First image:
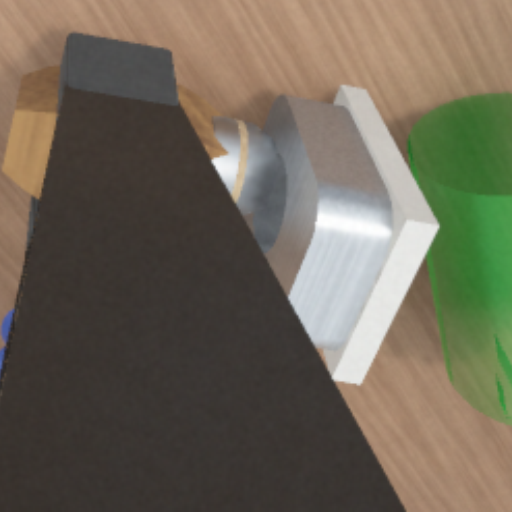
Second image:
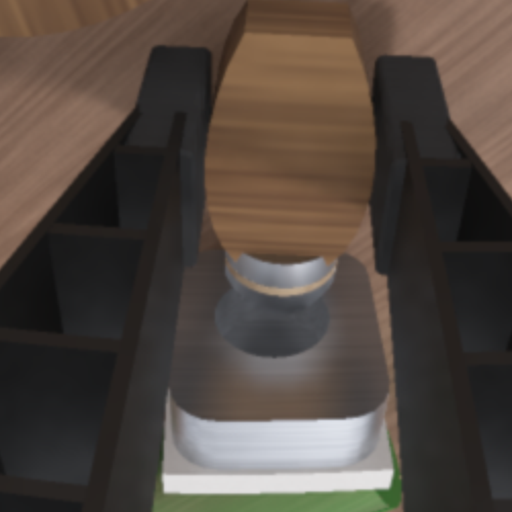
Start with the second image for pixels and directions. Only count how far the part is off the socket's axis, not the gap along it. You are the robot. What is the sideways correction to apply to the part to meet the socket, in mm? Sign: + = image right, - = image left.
-0.8 mm
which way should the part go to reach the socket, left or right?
left
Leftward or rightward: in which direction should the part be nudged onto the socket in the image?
Leftward
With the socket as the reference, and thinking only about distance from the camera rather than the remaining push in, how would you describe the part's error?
Further from the camera than the target
